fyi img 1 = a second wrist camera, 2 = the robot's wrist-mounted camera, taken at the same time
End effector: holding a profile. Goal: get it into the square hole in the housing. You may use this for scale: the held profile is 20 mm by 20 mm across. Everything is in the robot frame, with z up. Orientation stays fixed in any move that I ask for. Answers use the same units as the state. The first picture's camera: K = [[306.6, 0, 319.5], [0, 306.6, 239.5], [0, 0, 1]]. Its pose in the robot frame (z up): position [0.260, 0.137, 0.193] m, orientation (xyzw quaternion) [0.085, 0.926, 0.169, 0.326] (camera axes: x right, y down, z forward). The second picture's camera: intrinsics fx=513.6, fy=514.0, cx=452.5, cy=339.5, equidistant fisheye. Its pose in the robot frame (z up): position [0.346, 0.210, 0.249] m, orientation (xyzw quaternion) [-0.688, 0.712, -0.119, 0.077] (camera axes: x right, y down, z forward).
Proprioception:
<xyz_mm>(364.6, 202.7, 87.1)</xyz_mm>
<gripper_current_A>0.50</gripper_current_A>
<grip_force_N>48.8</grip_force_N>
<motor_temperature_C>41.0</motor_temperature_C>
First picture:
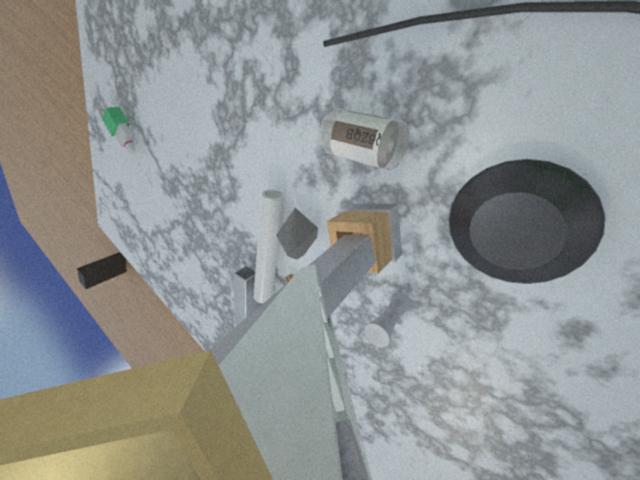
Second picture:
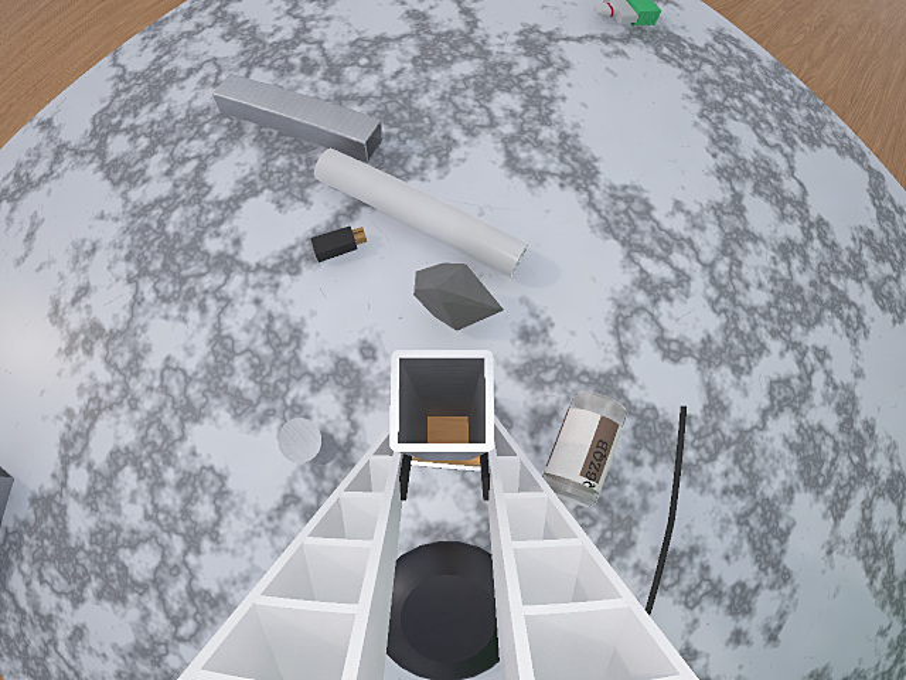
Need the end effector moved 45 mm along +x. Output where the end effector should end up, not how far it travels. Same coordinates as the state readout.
(409.6, 202.7, 87.1)
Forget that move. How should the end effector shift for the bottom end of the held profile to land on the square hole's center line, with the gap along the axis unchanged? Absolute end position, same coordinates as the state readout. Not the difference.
(371.4, 202.0, 87.1)
